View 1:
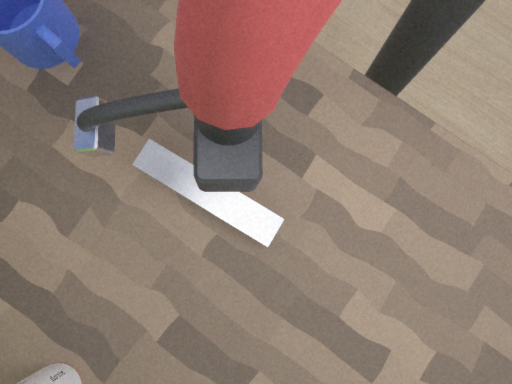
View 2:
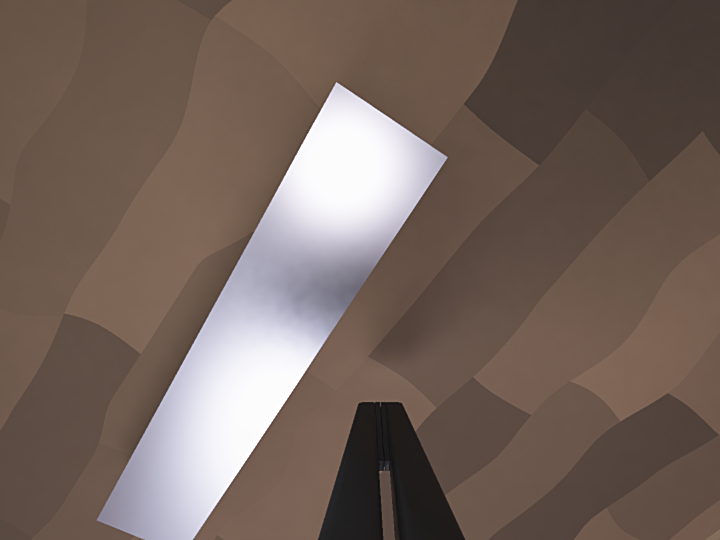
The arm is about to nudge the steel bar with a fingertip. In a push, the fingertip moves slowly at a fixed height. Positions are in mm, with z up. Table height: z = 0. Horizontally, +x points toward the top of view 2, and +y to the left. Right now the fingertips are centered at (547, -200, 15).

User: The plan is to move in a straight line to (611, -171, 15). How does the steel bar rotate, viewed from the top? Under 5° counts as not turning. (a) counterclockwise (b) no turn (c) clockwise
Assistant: a

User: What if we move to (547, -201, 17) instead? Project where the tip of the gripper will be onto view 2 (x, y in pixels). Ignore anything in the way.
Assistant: (383, 409)

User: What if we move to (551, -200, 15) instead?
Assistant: (380, 395)

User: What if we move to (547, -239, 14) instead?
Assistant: (490, 403)
